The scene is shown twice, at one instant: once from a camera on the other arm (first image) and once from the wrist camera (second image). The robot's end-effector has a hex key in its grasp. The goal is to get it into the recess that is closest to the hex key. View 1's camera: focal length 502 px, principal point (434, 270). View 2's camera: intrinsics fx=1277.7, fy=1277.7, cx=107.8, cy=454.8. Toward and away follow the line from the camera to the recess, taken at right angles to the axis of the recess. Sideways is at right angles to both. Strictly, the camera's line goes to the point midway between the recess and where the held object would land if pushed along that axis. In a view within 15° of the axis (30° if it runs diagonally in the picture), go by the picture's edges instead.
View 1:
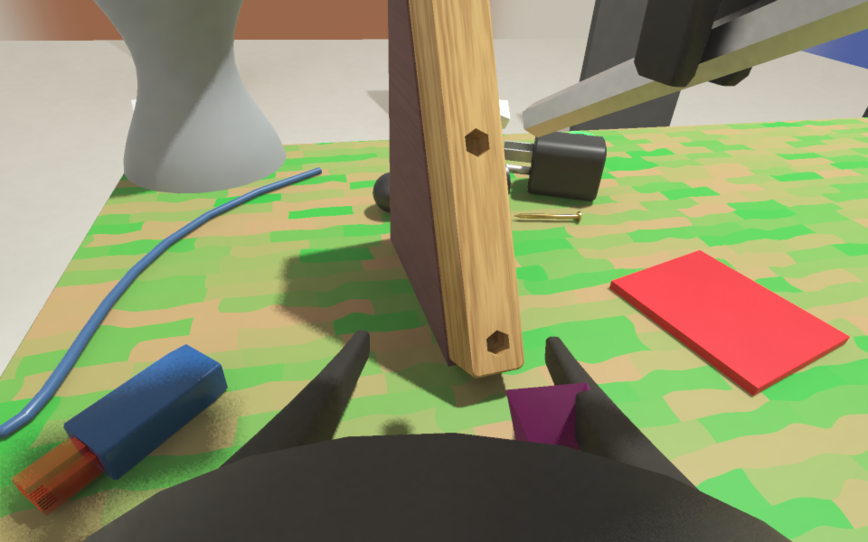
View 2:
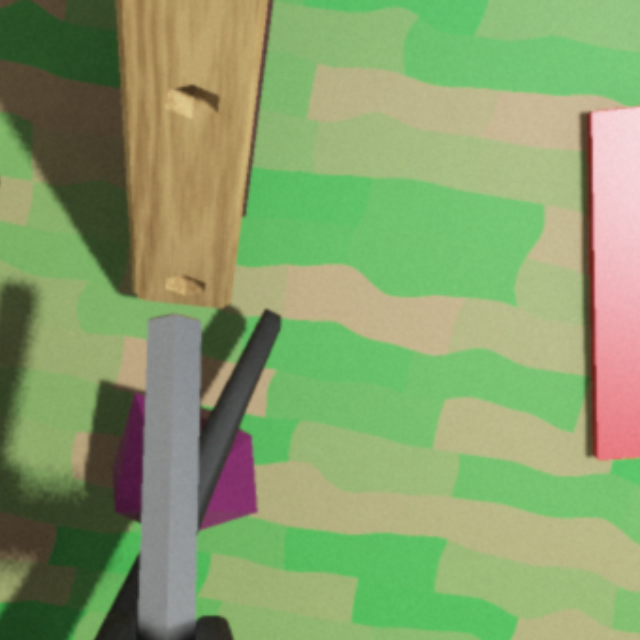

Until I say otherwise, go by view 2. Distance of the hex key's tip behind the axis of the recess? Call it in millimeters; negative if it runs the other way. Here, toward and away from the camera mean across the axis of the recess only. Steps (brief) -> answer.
View 2: tip at (174, 323), recess at (192, 101)
View 1: tip at (534, 120), recess at (477, 142)
Let g be the gap along the axis, d the offset away from view 2's camera, and s the offset to the right in view 2
s ≈ 1.7 mm
In view 2 it looks 28.7 mm out along the axis: 0.85 g + 0.53 d = 28.7
In view 1 it looks 1.1 mm across the axis (down is positive): 0.93 d + 0.38 s = 1.1
Solving: g = 33.5 mm, d = 0.5 mm
Final answer: 0.5
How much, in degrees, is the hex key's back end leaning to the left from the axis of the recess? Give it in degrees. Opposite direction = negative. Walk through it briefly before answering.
Tip at (174, 323)
30 mm back along its center line: (168, 540)
If it were straight, that would be at (145, 538)
The difference has a component of 23.0 px to the right
At about 7.82 px/mm, that's 23.0 / 7.82 = 2.9 mm
Its back end leans asin(2.9 / 30) = 6° that way, so its tip points to the left
Final answer: -6
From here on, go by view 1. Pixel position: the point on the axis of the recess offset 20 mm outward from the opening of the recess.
(504, 129)
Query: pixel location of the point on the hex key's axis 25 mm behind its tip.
(606, 92)
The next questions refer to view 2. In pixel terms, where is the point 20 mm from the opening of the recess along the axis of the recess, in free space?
(174, 228)
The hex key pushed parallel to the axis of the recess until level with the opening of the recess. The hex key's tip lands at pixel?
(203, 105)
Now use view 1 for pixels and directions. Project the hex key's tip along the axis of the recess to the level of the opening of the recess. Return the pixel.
(482, 144)
